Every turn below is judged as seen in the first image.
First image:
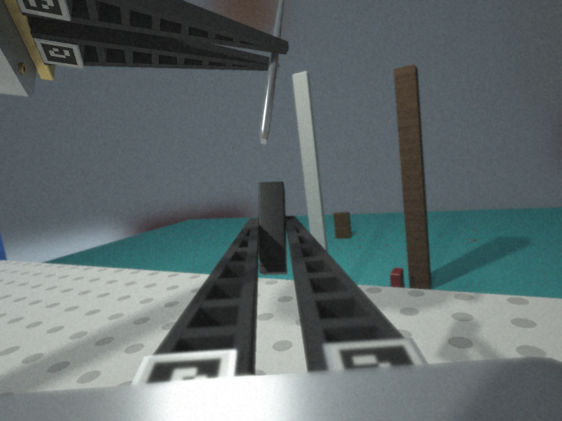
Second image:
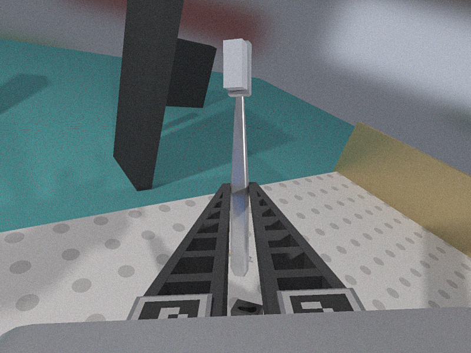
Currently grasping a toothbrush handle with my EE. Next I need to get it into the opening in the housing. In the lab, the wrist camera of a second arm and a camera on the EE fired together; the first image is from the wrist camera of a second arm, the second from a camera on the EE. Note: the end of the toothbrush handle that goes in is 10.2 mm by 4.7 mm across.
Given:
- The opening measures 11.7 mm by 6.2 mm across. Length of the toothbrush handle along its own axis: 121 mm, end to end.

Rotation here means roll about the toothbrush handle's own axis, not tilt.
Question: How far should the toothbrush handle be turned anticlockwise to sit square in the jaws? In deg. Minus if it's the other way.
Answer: -17
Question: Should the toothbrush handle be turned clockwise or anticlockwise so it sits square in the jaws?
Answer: Clockwise
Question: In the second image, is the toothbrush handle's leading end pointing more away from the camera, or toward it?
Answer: Away
